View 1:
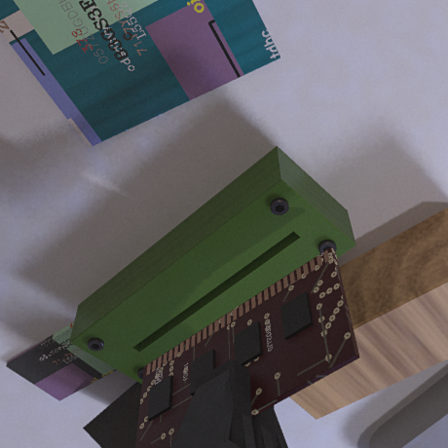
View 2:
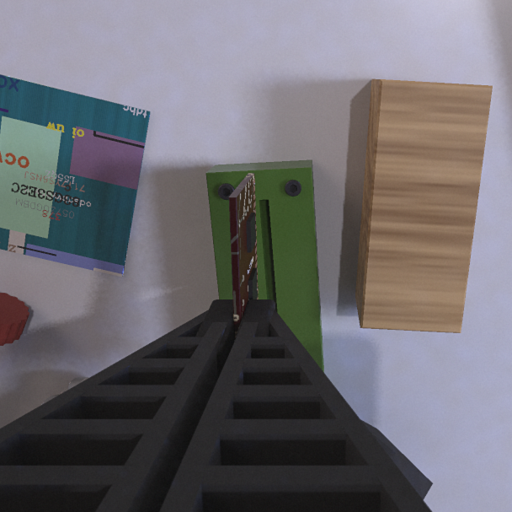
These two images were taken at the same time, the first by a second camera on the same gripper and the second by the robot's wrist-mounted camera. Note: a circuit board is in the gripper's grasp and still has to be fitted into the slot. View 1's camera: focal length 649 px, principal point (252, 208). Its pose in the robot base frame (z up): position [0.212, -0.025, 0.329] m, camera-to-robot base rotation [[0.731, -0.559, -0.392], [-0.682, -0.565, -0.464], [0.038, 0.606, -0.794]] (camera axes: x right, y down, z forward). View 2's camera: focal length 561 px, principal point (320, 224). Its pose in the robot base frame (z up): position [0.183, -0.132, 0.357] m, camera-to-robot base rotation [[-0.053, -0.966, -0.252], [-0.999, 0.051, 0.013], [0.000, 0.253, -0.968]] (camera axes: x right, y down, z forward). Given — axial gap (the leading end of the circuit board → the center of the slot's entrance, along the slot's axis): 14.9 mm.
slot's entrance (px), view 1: (211, 296)
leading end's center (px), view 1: (233, 311)
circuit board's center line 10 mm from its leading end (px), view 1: (234, 342)
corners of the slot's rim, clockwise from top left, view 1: (132, 347), (293, 231), (300, 237), (139, 352)
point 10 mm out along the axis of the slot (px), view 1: (210, 323)
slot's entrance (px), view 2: (272, 302)
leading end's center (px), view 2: (255, 287)
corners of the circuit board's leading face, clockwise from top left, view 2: (248, 177), (254, 177), (260, 387), (255, 387)
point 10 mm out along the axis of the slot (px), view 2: (269, 316)
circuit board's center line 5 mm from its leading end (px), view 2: (252, 293)
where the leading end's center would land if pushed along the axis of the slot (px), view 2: (260, 268)
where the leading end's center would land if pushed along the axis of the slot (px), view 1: (232, 271)
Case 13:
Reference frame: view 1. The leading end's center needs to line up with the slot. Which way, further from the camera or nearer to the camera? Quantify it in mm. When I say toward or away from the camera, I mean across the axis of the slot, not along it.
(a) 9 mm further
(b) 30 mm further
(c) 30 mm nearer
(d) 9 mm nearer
a
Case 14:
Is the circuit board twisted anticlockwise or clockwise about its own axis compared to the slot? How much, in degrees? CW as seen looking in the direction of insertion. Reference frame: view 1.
3.0° clockwise
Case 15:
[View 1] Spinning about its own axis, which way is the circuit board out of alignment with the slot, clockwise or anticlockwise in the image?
It's out clockwise.
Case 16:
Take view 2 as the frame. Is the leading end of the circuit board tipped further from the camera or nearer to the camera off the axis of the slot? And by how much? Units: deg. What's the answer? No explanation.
0.8° further
